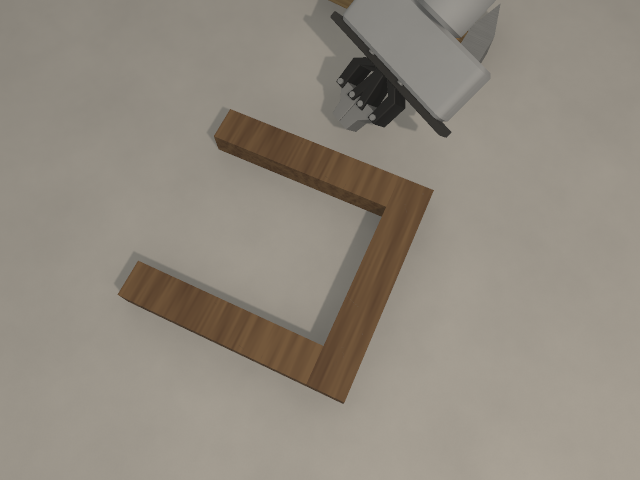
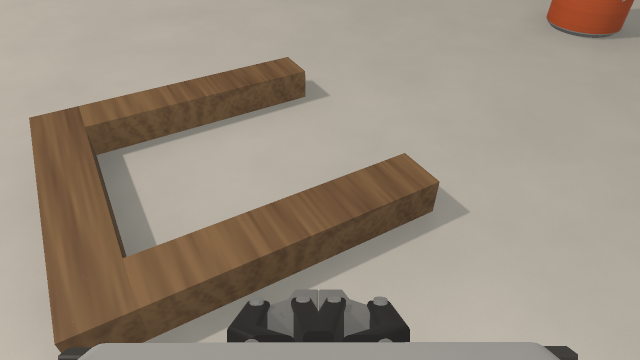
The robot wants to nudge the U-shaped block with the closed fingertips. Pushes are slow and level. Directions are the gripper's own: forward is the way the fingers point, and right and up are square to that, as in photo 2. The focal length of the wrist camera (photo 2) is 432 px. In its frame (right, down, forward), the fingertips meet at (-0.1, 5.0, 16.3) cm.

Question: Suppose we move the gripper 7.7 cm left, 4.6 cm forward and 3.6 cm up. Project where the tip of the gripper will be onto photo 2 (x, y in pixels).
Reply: (157, 206)

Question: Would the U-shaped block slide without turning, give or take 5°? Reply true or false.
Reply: false

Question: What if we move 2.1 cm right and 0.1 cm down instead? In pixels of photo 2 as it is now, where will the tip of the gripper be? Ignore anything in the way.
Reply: (373, 316)

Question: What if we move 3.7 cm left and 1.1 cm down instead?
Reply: (219, 342)
